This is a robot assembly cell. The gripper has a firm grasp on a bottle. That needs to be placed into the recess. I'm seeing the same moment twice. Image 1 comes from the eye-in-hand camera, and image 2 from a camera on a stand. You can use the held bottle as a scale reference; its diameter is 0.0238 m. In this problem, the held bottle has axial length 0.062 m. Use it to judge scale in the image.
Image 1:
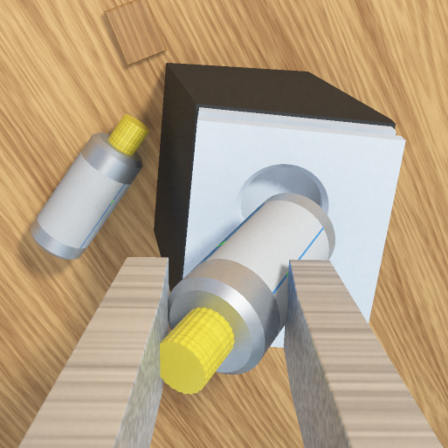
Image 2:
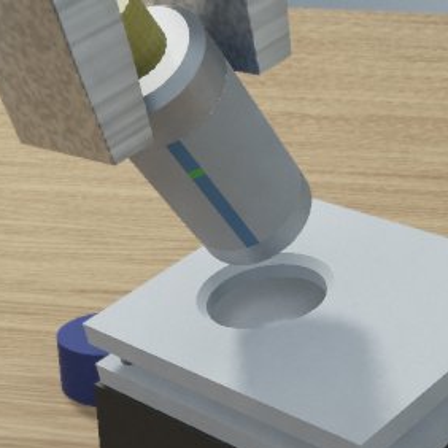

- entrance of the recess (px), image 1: [282, 208]
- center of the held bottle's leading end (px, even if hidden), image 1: [296, 229]
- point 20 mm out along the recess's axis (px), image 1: [289, 237]
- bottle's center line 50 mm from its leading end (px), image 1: [208, 332]
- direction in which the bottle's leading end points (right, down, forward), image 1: [0.44, -0.31, 0.84]
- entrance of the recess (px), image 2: [265, 289]
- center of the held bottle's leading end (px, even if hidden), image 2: [259, 218]
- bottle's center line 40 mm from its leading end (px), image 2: [163, 91]
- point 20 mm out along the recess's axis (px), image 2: [246, 201]
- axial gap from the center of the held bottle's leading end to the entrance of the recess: 14.8 mm
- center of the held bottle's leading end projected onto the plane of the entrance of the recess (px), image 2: [272, 282]
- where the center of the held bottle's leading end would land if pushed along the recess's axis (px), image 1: [291, 207]
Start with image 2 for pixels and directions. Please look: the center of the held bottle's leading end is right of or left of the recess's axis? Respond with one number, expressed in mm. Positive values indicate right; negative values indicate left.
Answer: 1.8
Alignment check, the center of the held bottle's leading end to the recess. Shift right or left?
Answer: left
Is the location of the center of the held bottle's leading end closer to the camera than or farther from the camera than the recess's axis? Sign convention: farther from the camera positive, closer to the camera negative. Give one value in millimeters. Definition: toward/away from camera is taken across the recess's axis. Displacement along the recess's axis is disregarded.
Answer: 2.0
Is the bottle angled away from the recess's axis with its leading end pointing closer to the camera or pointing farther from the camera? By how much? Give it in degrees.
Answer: farther, 23 degrees
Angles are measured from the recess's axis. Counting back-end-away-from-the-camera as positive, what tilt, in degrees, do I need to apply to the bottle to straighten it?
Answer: 23 degrees
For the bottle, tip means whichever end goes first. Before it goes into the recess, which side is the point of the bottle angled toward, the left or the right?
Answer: It's angled toward the right.
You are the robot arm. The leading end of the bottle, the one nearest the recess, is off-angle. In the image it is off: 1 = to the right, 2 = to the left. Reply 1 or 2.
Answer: 1
